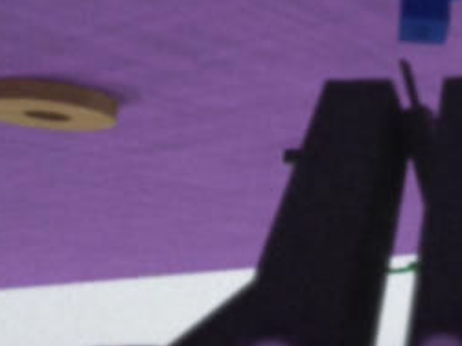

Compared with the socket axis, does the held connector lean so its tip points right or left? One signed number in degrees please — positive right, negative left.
-16
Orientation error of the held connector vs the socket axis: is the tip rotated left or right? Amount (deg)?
left, 16°
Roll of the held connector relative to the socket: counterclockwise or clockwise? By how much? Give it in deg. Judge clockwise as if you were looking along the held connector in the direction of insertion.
Unclear from this view: somewhere between 6° clockwise and 29° counterclockwise. I'd look again from closer, or from another side.
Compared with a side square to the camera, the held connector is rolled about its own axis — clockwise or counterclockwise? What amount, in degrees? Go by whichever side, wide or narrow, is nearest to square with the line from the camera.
Can't tell exactly from this view: somewhere between 2° clockwise and 32° counterclockwise. A closer look or another angle would help.
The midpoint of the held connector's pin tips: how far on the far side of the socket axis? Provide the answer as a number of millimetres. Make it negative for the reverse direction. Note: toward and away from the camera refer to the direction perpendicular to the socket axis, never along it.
2
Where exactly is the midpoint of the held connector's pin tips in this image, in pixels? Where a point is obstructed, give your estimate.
[404, 61]
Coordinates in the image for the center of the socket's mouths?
[423, 31]
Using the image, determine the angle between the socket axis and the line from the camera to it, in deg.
68°
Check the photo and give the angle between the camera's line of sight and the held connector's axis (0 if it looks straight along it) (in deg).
76°
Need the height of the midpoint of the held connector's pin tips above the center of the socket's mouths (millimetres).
4 mm
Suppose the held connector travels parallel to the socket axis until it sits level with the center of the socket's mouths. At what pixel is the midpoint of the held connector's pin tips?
[405, 36]
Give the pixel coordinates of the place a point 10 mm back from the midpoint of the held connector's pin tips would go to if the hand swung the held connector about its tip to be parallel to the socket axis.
[400, 131]
